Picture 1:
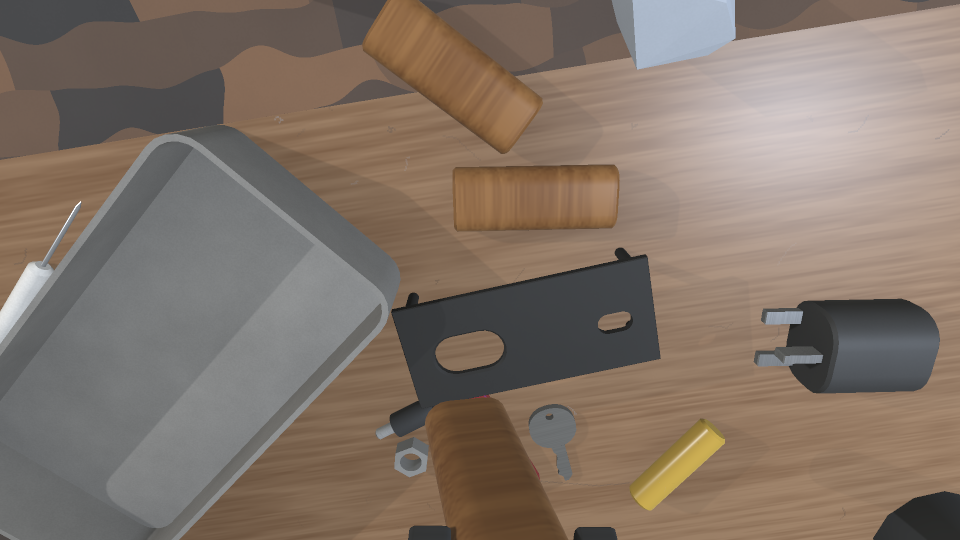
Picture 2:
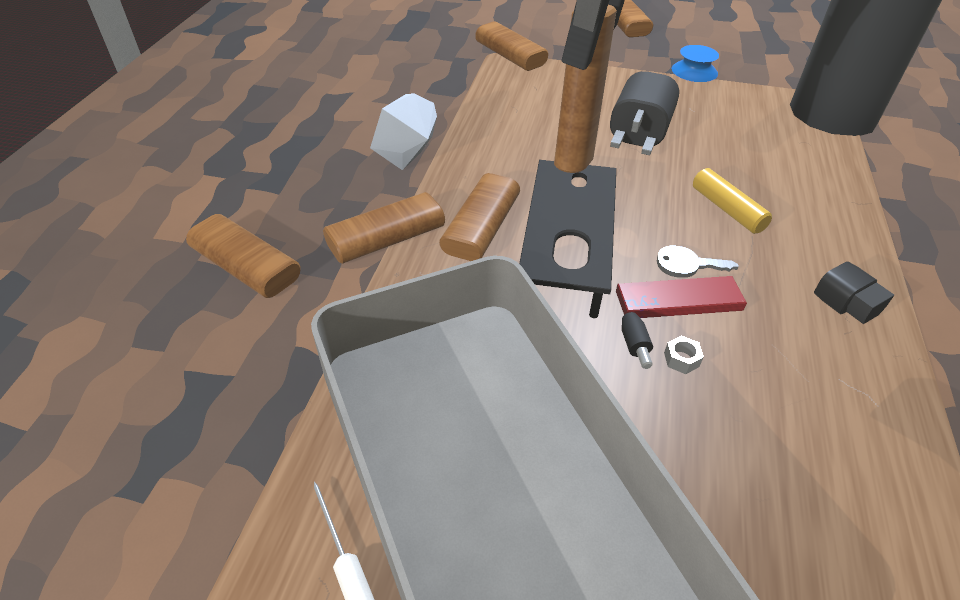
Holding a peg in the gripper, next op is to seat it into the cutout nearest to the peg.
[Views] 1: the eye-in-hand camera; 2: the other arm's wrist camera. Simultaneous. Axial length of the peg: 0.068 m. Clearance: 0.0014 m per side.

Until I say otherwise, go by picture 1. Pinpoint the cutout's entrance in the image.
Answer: (469, 353)
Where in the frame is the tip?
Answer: (465, 417)
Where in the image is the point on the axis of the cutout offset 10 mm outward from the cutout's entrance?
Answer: (469, 365)
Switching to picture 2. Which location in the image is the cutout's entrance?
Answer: (571, 248)
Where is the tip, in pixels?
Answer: (573, 162)
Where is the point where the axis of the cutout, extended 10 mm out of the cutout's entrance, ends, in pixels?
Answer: (573, 234)
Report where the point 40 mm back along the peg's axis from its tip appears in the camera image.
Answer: (585, 77)
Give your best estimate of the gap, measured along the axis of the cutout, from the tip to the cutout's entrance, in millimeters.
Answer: 53.7 mm
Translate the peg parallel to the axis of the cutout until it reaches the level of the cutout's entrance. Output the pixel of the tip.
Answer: (561, 247)
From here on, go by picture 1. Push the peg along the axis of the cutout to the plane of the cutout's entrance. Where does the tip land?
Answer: (467, 342)
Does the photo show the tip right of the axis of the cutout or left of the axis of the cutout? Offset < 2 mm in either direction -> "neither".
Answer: neither
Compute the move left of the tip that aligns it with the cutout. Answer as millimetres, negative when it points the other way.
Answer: -1.1
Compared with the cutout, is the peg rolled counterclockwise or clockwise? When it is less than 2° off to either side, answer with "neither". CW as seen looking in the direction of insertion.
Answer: Clockwise
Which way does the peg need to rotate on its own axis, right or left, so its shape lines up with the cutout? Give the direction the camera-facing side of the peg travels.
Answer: Left
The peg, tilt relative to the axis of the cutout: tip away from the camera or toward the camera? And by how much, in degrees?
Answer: Away, 3°
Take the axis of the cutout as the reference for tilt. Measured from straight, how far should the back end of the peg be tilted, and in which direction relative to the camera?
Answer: 3°, away from the camera
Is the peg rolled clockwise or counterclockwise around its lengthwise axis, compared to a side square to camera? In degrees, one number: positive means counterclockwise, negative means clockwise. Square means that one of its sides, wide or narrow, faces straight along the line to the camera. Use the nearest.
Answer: -17
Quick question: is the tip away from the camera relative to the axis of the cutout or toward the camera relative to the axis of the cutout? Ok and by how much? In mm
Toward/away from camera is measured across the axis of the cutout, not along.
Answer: Toward, 5.3 mm
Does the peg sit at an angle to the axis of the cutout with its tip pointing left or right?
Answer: Left
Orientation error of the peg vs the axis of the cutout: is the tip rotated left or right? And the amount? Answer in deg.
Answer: Left, 11°
